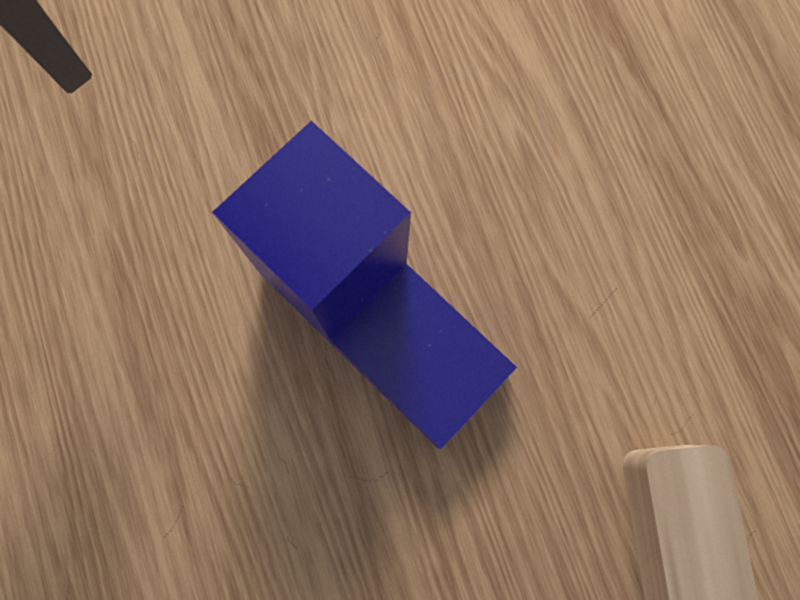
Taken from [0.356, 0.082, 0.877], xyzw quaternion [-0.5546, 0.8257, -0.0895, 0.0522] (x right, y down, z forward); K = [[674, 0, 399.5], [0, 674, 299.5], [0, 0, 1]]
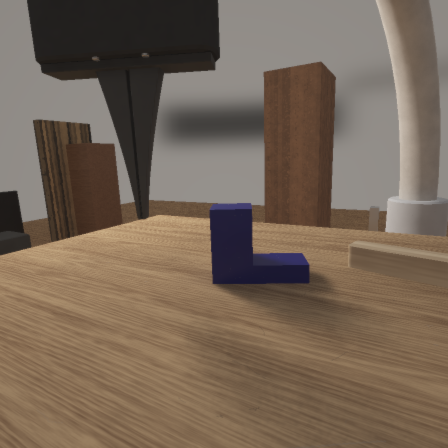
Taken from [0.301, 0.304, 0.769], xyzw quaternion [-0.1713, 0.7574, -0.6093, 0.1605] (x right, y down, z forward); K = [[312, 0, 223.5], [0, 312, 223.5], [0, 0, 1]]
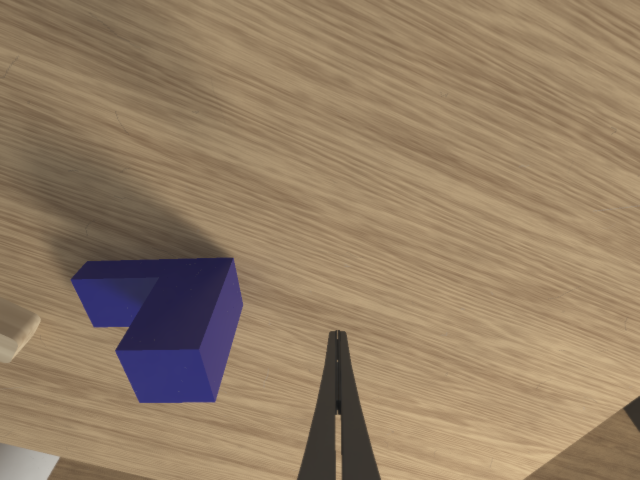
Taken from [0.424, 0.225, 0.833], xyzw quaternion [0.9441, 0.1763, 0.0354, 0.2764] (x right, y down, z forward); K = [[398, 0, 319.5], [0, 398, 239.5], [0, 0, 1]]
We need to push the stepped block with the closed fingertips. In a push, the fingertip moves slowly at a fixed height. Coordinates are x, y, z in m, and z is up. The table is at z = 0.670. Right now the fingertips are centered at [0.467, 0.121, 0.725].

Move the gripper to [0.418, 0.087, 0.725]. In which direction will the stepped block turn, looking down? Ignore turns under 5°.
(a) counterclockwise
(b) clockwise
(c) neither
c

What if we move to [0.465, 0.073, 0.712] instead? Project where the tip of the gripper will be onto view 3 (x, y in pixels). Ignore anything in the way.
[296, 384]

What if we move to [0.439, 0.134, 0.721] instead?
[279, 285]
